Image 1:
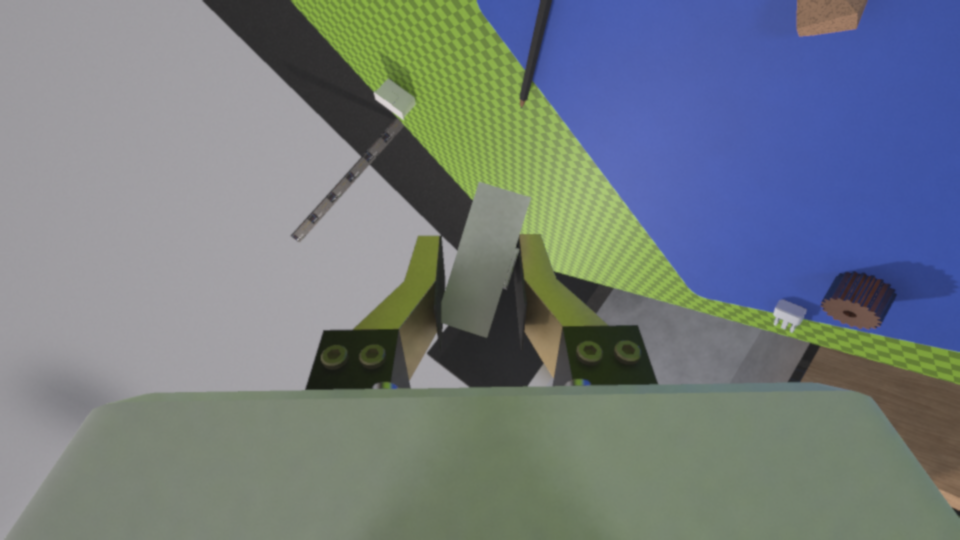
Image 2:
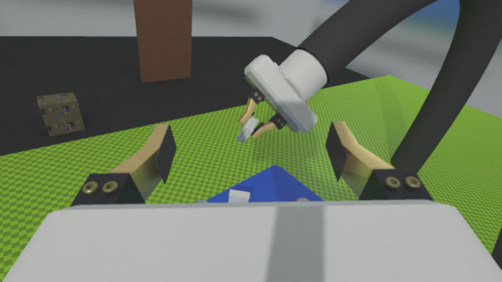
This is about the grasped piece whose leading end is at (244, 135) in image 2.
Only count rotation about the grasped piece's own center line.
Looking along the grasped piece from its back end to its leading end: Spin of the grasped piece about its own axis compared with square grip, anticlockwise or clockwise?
clockwise
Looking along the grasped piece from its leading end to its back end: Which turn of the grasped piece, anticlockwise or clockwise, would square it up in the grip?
clockwise
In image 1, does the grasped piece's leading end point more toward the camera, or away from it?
away
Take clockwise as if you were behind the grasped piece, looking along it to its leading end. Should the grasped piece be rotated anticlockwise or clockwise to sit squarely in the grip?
anticlockwise
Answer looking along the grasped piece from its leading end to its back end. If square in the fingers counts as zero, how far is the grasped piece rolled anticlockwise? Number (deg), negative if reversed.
18
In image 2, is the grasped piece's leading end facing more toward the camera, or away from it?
toward
